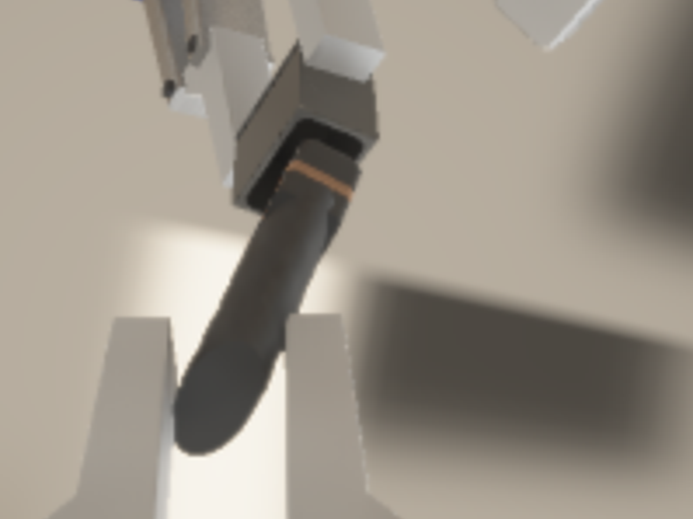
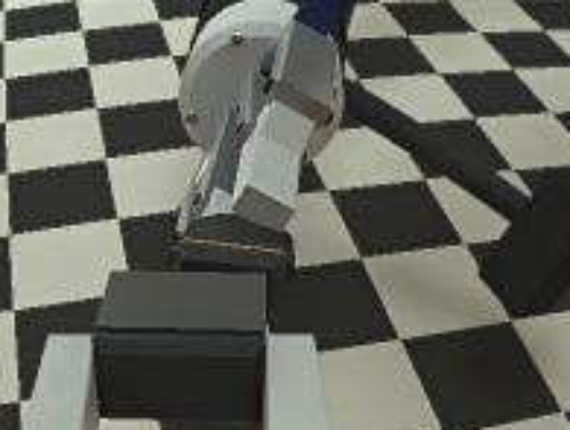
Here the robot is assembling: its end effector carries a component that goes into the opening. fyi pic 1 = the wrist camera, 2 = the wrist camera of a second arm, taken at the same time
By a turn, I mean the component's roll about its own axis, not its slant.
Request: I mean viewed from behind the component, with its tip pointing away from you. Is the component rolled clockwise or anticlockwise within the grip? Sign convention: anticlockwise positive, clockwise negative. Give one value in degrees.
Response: -24

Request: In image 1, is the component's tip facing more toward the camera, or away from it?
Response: Away

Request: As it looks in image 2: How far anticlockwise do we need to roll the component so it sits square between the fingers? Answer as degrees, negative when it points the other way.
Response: -24

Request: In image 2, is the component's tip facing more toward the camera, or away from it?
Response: Toward

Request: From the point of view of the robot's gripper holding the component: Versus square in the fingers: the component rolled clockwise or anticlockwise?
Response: Clockwise
